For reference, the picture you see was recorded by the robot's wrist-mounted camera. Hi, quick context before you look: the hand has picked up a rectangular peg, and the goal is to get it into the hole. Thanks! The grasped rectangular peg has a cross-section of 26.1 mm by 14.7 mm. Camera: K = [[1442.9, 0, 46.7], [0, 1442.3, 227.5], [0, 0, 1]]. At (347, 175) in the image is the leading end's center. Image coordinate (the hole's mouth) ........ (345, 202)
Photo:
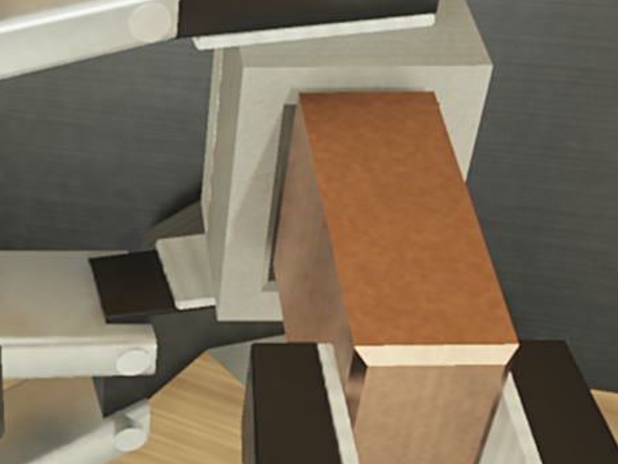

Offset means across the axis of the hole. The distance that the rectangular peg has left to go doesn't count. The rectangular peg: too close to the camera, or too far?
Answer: Too close
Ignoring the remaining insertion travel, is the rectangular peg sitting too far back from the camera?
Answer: No.
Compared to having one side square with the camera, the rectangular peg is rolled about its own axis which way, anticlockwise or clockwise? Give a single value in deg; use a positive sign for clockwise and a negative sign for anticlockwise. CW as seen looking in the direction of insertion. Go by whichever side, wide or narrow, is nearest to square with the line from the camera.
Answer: +18
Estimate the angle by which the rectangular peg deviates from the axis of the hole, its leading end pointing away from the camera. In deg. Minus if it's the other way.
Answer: -2
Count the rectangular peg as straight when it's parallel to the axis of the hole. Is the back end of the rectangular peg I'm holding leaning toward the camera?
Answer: No.
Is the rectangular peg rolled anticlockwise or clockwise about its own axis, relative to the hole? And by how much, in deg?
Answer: 0 degrees
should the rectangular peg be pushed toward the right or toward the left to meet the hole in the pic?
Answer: toward the left
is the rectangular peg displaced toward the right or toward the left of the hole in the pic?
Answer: toward the right
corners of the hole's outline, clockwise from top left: (291, 110), (430, 109), (393, 285), (268, 286)
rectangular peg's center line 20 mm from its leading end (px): (378, 301)
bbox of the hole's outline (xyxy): [268, 109, 430, 286]
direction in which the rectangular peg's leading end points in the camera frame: [-0.01, -0.69, 0.72]
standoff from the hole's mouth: 0.7 mm
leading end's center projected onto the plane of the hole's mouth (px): (346, 171)
